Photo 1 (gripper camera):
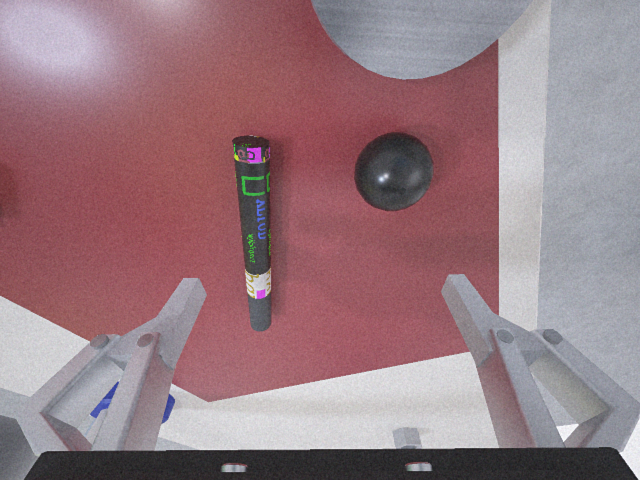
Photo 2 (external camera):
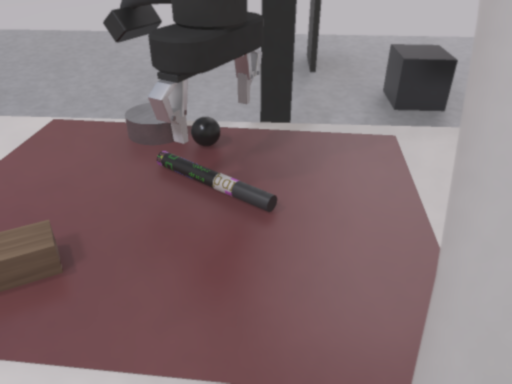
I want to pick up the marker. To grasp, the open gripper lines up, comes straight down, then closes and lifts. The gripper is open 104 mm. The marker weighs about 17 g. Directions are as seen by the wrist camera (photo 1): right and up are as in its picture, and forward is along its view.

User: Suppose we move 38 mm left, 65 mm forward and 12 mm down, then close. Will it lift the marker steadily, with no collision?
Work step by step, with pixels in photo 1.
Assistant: Open fingertips: (192, 287) and (343, 285)
Their height above the table: 7 mm
Way in: clear.
The fingers overlap it by 9 mm from their tips.
Width at the pads: 16 mm
Once gripped, the pads press on it head-on.
Weight: about 17 g
Center of mass: (257, 257), 29 mm horizontally from the middle of where it's gripped
The pads can hold that.
Answer: Yes.

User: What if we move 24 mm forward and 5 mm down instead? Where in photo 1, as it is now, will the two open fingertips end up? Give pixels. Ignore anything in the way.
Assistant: (224, 287) and (422, 284)

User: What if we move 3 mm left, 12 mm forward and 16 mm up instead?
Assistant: (208, 249) and (426, 246)

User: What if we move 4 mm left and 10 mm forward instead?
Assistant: (204, 283) and (425, 280)

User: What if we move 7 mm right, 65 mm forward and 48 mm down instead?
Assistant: (256, 339) and (407, 337)

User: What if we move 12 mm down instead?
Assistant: (203, 314) and (444, 311)

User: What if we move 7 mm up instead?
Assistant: (203, 271) and (444, 267)

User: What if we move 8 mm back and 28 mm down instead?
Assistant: (194, 361) and (453, 358)
